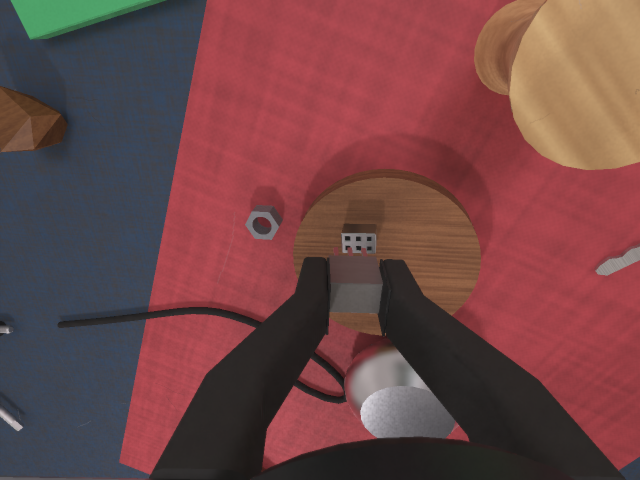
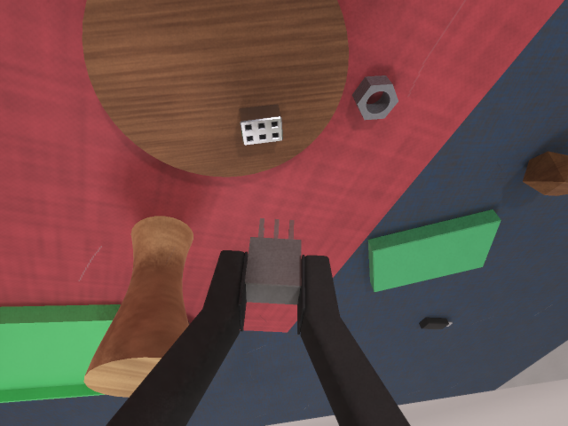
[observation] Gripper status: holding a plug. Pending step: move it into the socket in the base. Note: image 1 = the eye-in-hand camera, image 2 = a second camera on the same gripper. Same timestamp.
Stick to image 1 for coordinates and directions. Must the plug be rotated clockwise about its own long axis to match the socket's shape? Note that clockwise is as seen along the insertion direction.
No
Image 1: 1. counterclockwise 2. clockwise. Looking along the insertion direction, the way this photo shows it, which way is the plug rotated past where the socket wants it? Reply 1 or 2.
2
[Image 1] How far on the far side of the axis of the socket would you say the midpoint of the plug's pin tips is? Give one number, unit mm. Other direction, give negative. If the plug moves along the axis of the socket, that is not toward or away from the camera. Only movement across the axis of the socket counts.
-14.8
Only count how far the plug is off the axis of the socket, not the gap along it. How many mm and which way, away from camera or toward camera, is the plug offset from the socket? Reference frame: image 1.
14.8 mm toward the camera.
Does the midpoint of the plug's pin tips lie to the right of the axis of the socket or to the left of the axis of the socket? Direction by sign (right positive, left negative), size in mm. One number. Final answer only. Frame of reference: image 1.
-2.9
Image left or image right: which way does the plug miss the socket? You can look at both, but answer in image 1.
Image left
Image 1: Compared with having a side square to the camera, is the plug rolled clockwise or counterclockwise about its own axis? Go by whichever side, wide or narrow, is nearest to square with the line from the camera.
Clockwise
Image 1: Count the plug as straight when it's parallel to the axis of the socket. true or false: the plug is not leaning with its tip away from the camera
false
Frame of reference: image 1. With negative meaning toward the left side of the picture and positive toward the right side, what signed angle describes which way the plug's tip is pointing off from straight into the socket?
-9.5°
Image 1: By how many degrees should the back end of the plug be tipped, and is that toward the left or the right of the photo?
9.5°, toward the left.
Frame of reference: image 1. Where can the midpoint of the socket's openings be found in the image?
(358, 243)
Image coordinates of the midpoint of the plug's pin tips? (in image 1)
(349, 255)
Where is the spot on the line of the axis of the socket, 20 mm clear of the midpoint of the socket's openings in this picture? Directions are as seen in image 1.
(354, 266)
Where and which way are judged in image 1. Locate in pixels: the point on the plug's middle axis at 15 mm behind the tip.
(352, 277)
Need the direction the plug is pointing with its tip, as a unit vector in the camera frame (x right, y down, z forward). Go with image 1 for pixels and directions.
[0.00, -0.46, 0.89]
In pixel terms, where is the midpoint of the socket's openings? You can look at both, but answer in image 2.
(262, 131)
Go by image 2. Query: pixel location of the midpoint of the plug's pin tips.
(276, 225)
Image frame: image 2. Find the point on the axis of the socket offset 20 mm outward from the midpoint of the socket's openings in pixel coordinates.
(267, 163)
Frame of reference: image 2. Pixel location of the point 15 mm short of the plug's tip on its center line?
(274, 260)
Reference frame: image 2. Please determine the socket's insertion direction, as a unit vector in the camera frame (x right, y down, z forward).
[-0.14, -0.72, 0.68]
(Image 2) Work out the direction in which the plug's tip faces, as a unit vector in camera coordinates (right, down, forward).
[0.03, -0.74, 0.67]
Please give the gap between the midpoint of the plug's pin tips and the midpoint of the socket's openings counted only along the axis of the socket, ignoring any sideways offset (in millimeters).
35.7
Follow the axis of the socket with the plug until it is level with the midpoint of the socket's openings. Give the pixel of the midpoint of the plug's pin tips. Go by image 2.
(266, 162)
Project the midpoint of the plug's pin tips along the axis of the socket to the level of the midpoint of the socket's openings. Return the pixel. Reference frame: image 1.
(357, 214)
